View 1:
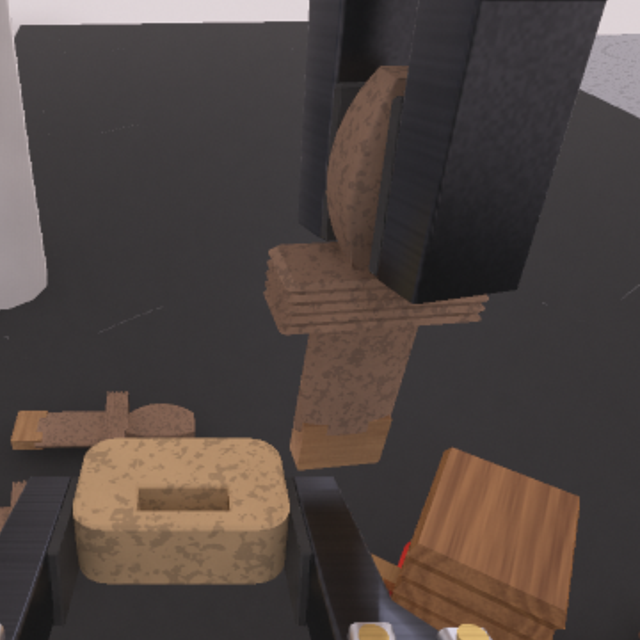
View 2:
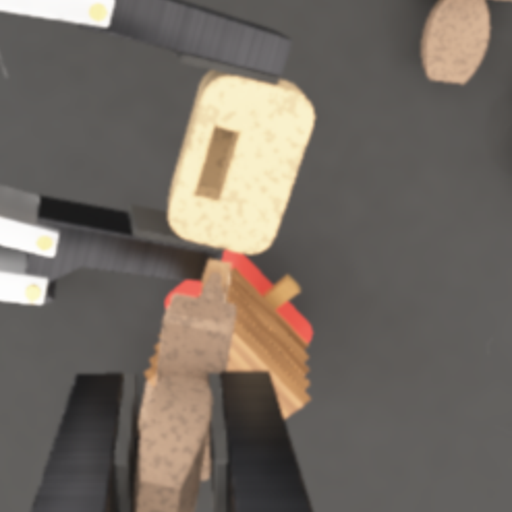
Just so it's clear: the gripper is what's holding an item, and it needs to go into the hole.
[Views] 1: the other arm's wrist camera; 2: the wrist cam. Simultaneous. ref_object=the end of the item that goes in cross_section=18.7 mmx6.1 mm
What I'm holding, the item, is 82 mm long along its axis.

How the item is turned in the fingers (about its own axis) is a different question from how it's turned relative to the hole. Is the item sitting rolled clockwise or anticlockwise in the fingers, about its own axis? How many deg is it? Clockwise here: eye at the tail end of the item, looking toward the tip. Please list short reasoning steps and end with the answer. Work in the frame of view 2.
Across its tip, its midline runs from [205, 289] to [226, 293]
Square in the fingers, that would run from [205, 290] to [226, 291]
So it's rolled about 8° clockwise
=> 8 deg clockwise

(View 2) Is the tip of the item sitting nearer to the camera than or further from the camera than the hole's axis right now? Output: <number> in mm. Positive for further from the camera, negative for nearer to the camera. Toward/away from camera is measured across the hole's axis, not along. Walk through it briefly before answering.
View 2: tip at [216, 291], hole at [217, 164]
View 1: tip at [333, 456], hole at [183, 497]
Let g be the gap along the axis, d the offset away from view 2's camera, and s the offset to the right in view 2
s ≈ -4.8 mm
In view 2 it looks 33.4 mm out along the axis: 0.3 g + 0.95 d + 0.04 s = 33.4
In view 1 it looks 8.1 mm out along the axis: 0.73 g + 0.26 d + 0.64 s = 8.1
Solving: g = 3.1 mm, d = 34.4 mm
=> 34.4

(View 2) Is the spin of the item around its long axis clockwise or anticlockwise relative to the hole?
anticlockwise

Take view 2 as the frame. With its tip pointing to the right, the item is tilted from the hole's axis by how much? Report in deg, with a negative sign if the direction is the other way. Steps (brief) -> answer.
Tip at [216, 291]
50 mm back along its center line: [187, 399]
If it were straight, that would be at [228, 405]
The difference has a component of 40.5 px to the left
At about 4.95 px/mm, that's 40.5 / 4.95 = 8.2 mm
Its tail end leans asin(8.2 / 50) = 9° that way, so its tip points to the right
=> 9

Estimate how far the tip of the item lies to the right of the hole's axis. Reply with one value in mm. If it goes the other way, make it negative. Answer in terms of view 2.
-4.8

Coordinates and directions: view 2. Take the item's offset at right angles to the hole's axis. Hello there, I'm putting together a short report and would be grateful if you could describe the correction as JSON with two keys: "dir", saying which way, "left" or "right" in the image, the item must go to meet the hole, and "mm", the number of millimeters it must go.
{"dir": "right", "mm": 4.8}

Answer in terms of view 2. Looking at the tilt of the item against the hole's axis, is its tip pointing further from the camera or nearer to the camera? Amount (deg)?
2 deg further

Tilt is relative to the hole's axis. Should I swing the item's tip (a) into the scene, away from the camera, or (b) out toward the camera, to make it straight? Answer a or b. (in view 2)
b
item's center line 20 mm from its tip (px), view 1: [349, 390]
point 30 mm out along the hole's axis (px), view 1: [181, 377]
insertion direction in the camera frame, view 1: [0.00, 0.89, 0.46]
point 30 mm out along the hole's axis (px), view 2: [224, 205]
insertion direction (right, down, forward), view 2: [0.01, -0.31, 0.95]
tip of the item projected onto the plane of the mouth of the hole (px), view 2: [215, 285]
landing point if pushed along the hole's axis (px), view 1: [331, 468]
